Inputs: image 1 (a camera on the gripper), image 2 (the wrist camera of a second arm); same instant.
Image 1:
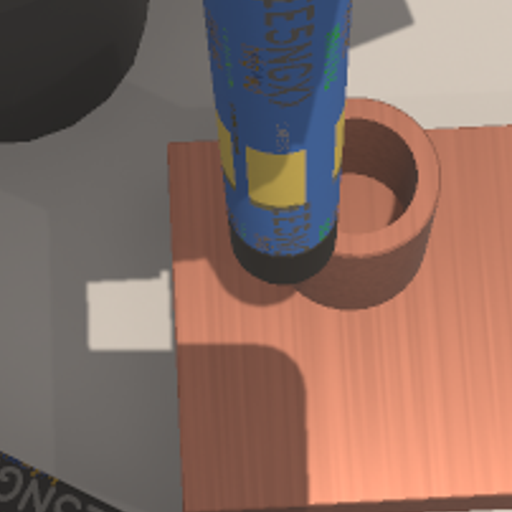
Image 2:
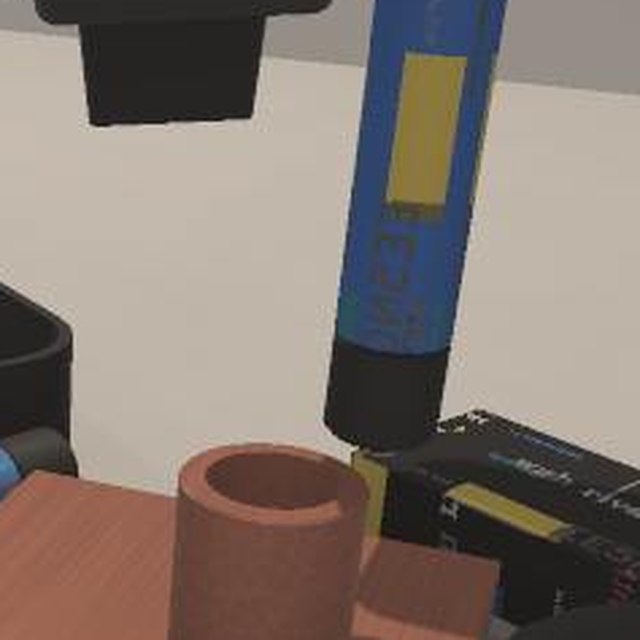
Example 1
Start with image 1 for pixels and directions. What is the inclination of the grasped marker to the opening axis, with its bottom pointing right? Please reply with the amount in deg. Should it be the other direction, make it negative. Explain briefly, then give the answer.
Bottom at [283, 236]
50 mm back along its center line: [279, 86]
If it were straight, that would be at [284, 87]
The difference has a component of 5.0 px left
At about 9.0 px/mm, that's 5.0 / 9.0 = 0.6 mm
Its top leans asin(0.6 / 50) = 1° that way, so its bottom points right
So: 1
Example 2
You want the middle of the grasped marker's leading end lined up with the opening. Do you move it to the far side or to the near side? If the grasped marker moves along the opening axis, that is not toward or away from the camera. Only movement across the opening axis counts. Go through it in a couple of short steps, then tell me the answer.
Image 1: bottom at [283, 236], opening at [356, 175]
Image 2: bottom at [378, 432], opening at [274, 479]
Let g be the gap along the axis, d the offset away from image 1's camera, and s the offset to the right in image 1
s ≈ -9.7 mm
In image 1 it looks -9.5 mm out along the axis: 0.36 g + 0.93 d + 0.05 s = -9.5
In image 2 it looks 7.4 mm out along the axis: 0.91 g - 0.38 d + 0.14 s = 7.4
Solving: g = 4.8 mm, d = -11.6 mm
So: Far side
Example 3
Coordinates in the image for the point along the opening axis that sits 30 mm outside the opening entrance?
[366, 88]
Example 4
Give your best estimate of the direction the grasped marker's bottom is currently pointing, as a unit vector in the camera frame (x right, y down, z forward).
[0.01, 0.25, 0.97]
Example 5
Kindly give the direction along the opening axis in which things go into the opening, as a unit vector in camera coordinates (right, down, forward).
[0.00, 0.25, 0.97]
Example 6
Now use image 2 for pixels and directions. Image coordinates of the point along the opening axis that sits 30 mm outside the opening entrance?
[296, 250]
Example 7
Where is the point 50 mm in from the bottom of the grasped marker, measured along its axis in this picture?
[435, 33]
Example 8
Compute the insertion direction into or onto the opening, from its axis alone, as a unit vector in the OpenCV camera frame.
[-0.06, 0.91, 0.42]
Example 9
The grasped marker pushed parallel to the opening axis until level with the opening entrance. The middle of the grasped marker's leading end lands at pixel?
[374, 465]
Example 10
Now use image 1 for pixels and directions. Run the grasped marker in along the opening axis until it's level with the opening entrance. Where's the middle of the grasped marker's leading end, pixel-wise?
[283, 247]
